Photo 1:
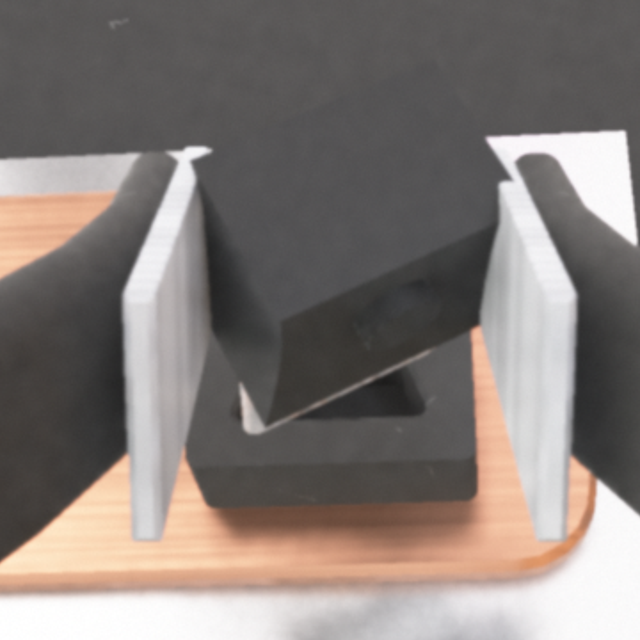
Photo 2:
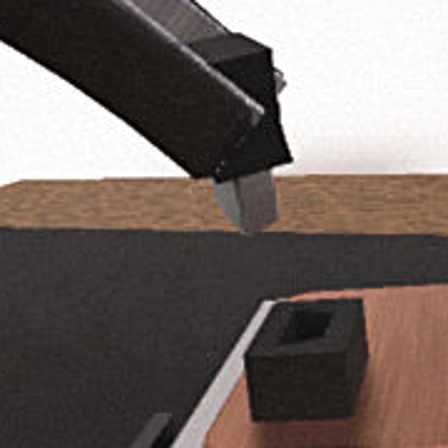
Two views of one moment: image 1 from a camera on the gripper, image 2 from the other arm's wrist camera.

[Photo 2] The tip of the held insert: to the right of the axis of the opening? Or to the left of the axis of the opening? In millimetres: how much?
Left, 8 mm

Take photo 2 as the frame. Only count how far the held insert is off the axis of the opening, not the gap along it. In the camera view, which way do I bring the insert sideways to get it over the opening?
To the right

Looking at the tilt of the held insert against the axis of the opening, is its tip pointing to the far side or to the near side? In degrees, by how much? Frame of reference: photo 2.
Far side, 9°

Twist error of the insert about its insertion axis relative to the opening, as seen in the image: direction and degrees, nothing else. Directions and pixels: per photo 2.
counterclockwise 29°

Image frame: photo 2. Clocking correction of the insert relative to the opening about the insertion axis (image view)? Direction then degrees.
CW 29 deg
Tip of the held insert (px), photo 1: (325, 357)
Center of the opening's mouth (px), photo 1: (330, 379)
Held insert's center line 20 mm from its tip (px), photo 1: (344, 262)
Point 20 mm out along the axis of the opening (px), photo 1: (312, 296)
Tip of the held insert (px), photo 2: (250, 214)
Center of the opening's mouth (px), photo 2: (306, 324)
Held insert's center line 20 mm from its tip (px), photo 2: (230, 117)
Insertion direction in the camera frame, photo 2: [0.11, 0.98, 0.14]
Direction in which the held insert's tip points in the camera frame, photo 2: [0.17, 0.94, 0.30]
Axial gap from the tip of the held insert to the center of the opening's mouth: 23 mm
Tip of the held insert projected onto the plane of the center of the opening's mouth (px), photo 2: (264, 329)
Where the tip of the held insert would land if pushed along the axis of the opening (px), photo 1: (344, 449)

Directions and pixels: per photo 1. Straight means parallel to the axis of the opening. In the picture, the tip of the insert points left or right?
left
